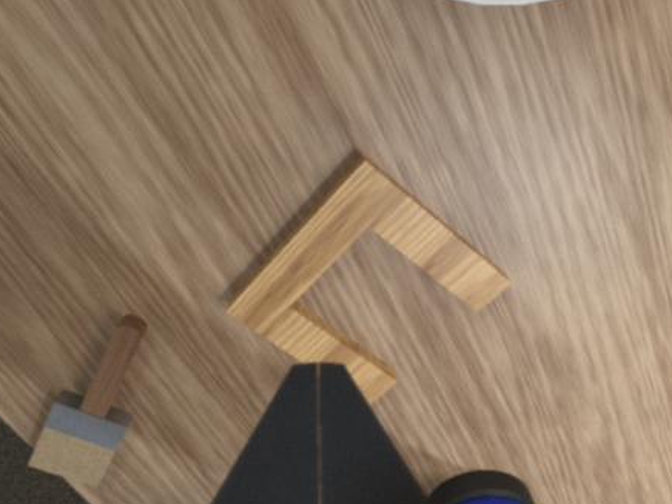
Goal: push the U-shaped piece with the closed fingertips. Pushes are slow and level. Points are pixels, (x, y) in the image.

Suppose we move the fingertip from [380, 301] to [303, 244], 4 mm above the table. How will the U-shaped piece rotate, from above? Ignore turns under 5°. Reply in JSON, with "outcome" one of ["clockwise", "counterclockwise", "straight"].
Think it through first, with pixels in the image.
In the image, it goes mostly left.
The center of mass is at [353, 282].
The push's line passes through the center of mass.
Pushing left, through the center of mass, slides it with almost no turn.
Answer: {"outcome": "straight"}
